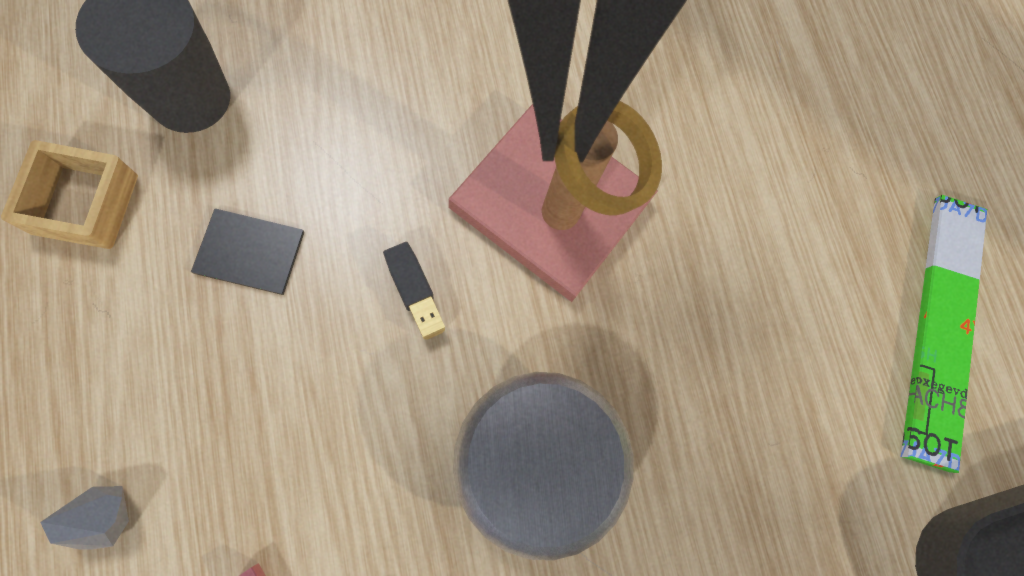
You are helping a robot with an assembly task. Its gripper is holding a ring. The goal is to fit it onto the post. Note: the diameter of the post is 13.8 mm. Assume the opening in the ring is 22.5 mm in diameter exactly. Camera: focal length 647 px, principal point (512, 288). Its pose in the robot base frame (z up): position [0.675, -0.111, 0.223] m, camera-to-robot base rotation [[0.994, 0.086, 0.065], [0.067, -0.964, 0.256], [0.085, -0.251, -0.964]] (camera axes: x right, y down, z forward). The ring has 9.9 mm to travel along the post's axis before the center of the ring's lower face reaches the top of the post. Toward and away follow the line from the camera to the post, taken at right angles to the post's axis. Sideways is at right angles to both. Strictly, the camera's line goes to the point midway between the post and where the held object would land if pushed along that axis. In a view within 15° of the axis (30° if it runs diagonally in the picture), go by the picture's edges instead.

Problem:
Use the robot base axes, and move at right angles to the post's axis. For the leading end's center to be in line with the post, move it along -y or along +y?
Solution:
+y
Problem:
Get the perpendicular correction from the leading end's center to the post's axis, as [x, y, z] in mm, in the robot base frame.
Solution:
[-0.8, 11.6, 0.0]
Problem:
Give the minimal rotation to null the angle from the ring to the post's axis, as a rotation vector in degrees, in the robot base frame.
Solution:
[-1, -22, 0]
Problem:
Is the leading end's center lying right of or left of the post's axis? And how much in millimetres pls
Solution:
5 mm right
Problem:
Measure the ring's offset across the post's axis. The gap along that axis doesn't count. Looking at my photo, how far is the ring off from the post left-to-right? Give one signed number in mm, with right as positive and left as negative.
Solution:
+5 mm
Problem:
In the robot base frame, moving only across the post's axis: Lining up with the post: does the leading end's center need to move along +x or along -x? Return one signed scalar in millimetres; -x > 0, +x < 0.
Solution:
1
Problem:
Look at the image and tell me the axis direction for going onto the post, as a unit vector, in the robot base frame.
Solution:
[0.00, 0.00, -1.00]
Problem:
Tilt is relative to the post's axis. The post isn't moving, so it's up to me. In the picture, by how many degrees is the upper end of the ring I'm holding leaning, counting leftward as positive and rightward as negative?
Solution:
-20.5°
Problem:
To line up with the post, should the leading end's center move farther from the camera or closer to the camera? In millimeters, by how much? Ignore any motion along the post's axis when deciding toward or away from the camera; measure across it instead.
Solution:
11 mm farther
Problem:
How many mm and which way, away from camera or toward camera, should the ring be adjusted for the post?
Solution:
11 mm away from the camera.
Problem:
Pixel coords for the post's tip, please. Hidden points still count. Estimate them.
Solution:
(593, 136)
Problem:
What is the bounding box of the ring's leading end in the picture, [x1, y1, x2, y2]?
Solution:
[552, 105, 649, 215]
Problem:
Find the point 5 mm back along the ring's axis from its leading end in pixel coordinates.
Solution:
(614, 152)
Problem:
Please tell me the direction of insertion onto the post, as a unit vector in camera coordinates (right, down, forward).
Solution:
[-0.08, 0.25, 0.96]
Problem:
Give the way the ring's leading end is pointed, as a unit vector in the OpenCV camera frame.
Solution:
[-0.45, 0.19, 0.87]
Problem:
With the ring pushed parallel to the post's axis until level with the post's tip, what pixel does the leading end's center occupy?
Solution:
(594, 176)
